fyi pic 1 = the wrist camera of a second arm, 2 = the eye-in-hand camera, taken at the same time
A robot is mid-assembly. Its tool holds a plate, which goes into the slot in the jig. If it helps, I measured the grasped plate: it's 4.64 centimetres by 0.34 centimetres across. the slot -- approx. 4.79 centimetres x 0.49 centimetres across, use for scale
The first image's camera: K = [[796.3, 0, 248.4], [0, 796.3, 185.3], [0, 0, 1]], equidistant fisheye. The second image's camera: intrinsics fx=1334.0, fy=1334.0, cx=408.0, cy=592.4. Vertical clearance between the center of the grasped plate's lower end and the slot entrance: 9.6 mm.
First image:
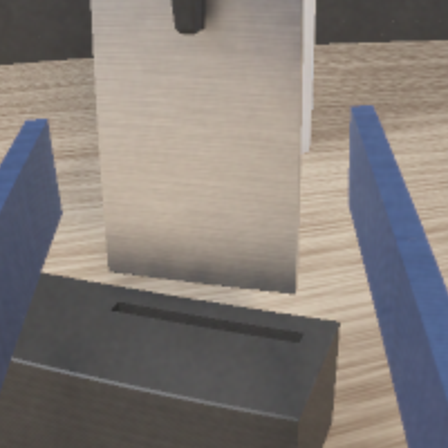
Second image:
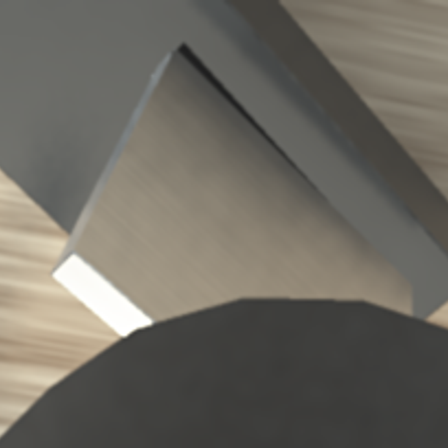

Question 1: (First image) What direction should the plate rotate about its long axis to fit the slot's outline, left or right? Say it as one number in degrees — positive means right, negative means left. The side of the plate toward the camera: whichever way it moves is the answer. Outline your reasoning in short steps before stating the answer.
Across its tip, its midline runs from [111, 269] to [296, 291]
Matched to the slot, that would run from [113, 267] to [295, 294]
So it's rolled about 3° right
Final answer: -3

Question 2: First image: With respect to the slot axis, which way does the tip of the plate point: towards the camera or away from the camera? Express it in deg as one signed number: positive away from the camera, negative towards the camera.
1

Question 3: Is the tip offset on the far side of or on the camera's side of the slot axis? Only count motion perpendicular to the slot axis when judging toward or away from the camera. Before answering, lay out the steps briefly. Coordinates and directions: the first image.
The first image: tip at [200, 280], slot at [204, 322]
The second image: tip at [291, 179], slot at [288, 180]
Let g be the gap along the axis, d the offset away from the first image's camera, and s the offset to the right in the first image
s ≈ -0.8 mm
In the first image it looks 9.9 mm out along the axis: 0.87 g + 0.49 d = 9.9
In the second image it looks -0.1 mm out along the axis: 0.32 g - 0.89 d + 0.33 s = -0.1
Solving: g = 9.5 mm, d = 3.2 mm
Final answer: Far side

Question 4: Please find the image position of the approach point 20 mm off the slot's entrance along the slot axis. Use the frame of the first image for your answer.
[203, 246]

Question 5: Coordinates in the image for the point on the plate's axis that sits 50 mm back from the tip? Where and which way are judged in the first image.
[195, 74]

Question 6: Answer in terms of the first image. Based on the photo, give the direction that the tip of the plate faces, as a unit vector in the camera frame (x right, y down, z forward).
[0.00, 0.93, 0.36]

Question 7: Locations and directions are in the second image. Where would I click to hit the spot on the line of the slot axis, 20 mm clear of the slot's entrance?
[282, 228]

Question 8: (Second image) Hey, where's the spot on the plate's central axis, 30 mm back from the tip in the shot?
[276, 262]

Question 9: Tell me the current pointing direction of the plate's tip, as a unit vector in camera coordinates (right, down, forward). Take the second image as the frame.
[-0.01, -0.59, 0.81]

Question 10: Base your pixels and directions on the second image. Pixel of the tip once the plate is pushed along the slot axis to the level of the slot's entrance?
[293, 158]

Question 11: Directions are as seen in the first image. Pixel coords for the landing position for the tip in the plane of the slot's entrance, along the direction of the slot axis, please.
[201, 315]
